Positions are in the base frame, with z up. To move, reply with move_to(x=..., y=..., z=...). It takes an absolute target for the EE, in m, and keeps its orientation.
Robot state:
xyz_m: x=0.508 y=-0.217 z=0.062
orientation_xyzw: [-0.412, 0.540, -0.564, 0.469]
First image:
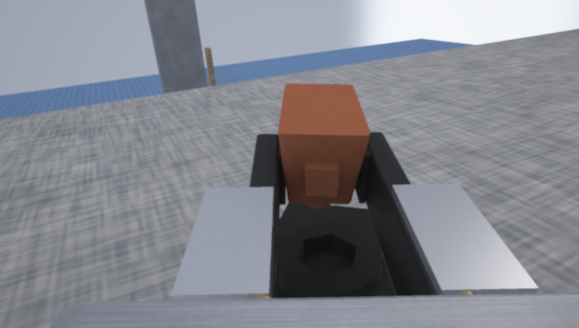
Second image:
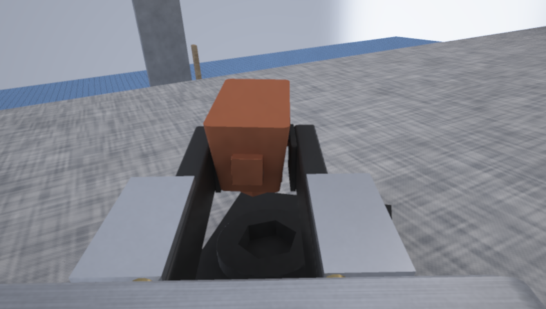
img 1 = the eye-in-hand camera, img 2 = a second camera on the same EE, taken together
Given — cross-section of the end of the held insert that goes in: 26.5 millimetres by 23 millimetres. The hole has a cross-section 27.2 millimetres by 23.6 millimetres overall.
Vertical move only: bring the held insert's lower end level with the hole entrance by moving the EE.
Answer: move_to(x=0.508, y=-0.217, z=0.033)
